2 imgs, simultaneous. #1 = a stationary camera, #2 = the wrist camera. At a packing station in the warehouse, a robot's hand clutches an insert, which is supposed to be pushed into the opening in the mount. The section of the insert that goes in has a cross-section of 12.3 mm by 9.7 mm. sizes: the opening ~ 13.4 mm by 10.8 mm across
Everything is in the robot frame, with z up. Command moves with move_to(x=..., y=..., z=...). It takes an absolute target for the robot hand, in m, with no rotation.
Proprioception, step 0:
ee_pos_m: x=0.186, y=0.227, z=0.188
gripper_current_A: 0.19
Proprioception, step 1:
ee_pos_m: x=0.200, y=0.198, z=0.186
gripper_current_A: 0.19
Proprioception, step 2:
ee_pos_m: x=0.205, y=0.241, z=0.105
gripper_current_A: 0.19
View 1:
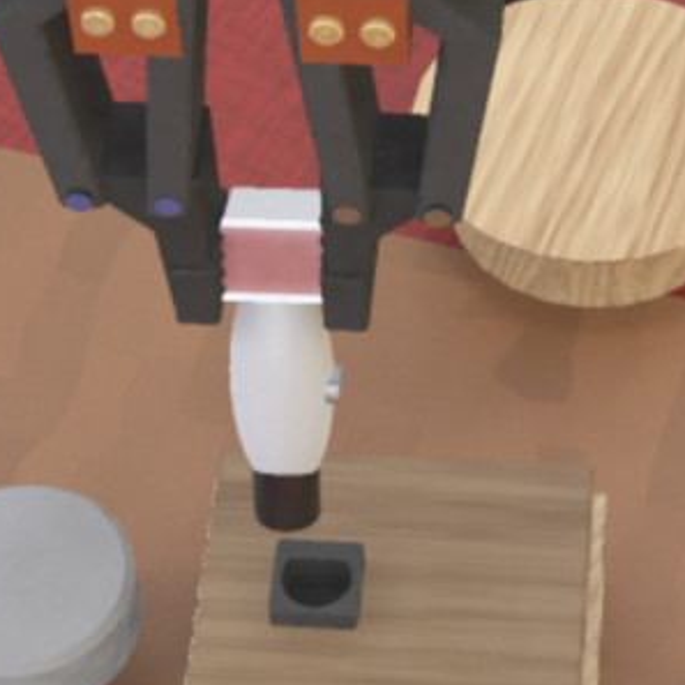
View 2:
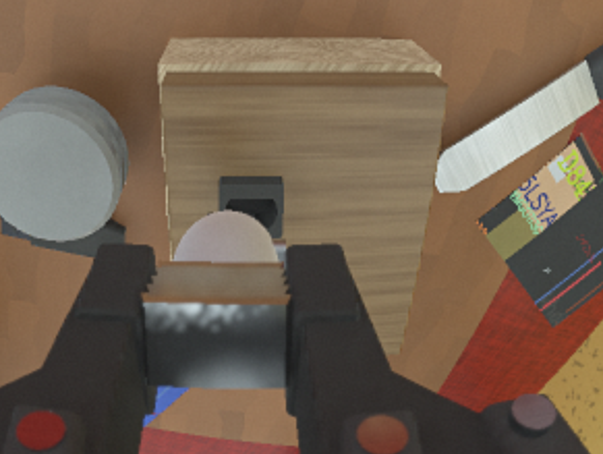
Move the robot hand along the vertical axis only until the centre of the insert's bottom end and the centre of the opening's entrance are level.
move_to(x=0.205, y=0.241, z=0.092)

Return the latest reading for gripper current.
0.19 A
